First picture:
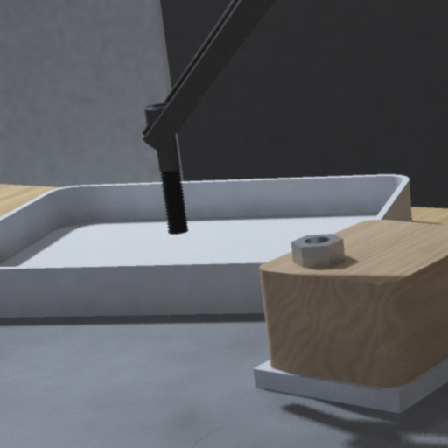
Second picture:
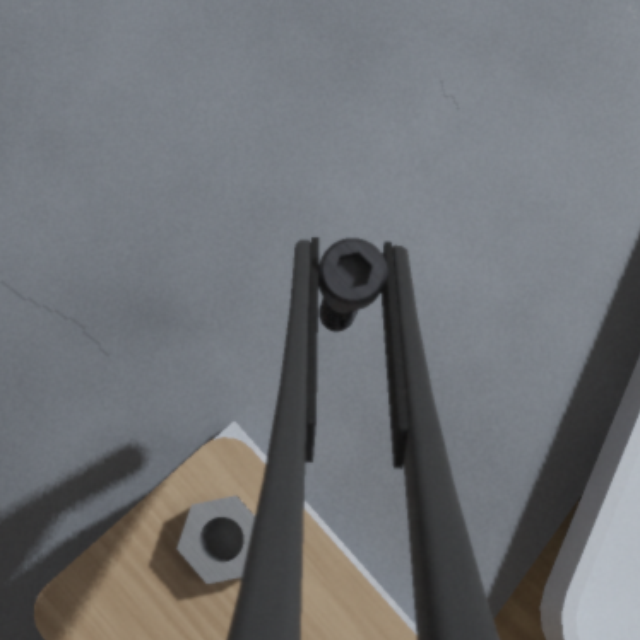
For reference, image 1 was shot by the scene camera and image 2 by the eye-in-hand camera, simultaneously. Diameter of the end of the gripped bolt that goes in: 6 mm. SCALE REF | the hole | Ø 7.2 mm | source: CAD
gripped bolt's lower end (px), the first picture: [178, 232]
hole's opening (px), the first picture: [316, 240]
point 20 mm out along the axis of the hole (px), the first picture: [310, 170]
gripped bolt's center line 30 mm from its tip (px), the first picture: [164, 127]
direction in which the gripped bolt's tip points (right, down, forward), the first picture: [0.07, 0.95, 0.31]
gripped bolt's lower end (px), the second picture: [336, 314]
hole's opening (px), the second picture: [221, 539]
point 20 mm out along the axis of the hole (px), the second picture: [216, 542]
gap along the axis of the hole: 3.0 mm
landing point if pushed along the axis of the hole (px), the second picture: [335, 317]
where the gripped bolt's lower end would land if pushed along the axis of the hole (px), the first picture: [179, 242]
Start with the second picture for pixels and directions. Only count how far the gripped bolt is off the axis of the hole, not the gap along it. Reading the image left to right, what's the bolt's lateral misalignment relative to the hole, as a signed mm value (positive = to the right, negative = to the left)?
+18.9 mm
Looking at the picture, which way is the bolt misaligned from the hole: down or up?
Up
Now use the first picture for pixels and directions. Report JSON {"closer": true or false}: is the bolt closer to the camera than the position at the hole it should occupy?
{"closer": false}
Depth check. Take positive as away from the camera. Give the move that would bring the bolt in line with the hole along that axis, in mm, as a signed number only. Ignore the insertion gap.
-14.1
